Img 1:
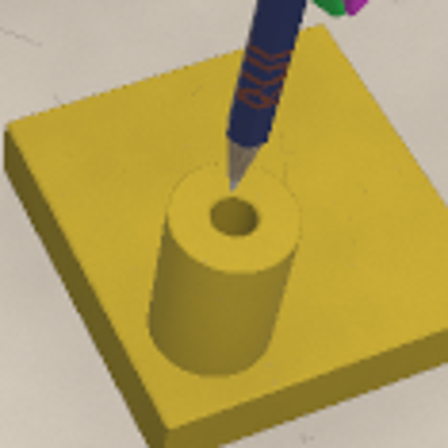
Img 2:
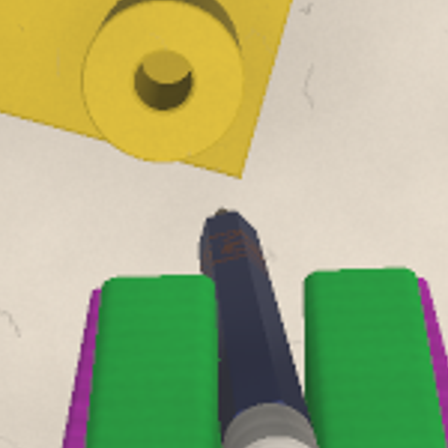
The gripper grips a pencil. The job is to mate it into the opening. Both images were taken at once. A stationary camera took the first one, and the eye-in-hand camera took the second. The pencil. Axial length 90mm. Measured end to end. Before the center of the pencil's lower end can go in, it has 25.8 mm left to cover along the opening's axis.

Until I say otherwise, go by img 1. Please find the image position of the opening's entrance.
(234, 215)
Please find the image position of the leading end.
(231, 190)
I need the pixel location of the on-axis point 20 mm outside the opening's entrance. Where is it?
(251, 142)
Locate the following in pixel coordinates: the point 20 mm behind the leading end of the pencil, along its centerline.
(252, 110)
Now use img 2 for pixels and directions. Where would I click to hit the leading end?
(221, 210)
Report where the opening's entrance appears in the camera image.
(163, 82)
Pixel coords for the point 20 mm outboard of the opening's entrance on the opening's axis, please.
(159, 103)
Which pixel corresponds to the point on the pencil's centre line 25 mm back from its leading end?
(231, 259)
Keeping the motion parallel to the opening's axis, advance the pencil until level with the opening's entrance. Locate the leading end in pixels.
(219, 170)
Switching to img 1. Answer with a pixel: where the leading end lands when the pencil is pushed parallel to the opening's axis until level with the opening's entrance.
(211, 283)
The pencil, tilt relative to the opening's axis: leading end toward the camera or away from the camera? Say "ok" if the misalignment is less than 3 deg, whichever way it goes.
ok
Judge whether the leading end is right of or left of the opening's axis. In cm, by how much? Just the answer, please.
0.1 cm left
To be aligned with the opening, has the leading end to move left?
no
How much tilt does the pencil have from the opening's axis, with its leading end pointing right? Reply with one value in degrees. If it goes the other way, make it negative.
-1
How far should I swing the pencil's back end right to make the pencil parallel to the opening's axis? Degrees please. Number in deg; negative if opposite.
-1
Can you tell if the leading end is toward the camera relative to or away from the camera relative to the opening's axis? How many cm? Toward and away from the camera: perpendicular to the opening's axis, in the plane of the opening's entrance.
1.5 cm toward
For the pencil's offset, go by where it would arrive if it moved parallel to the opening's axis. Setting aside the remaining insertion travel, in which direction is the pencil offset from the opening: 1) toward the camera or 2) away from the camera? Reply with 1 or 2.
1
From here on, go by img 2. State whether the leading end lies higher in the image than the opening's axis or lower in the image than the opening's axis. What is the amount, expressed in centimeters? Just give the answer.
1.3 cm lower
